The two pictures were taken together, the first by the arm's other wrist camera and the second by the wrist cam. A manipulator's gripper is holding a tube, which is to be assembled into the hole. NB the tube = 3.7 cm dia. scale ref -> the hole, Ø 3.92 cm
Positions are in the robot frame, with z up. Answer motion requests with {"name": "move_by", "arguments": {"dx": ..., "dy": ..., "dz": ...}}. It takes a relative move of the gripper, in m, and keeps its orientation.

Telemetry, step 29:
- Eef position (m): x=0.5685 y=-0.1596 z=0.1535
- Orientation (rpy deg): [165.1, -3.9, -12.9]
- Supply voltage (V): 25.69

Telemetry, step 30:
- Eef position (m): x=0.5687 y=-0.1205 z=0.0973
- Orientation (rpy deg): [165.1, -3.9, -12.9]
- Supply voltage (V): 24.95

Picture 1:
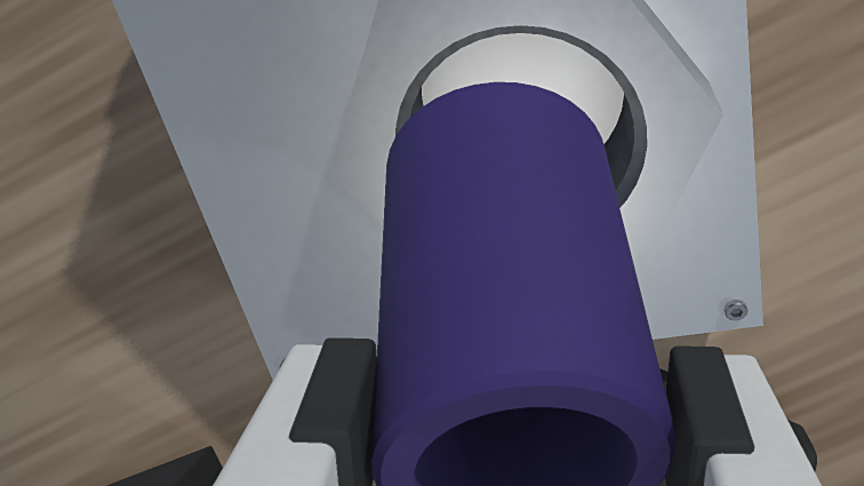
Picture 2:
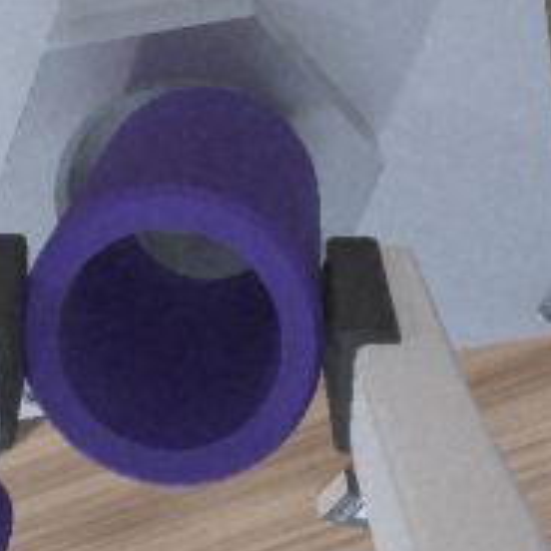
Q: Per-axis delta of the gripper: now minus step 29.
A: x=0.0002 y=0.0391 z=-0.0562
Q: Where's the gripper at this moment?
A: x=0.5687 y=-0.1205 z=0.0973
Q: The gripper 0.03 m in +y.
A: {"name": "move_by", "arguments": {"dx": 0.0000, "dy": 0.0300, "dz": 0.0000}}
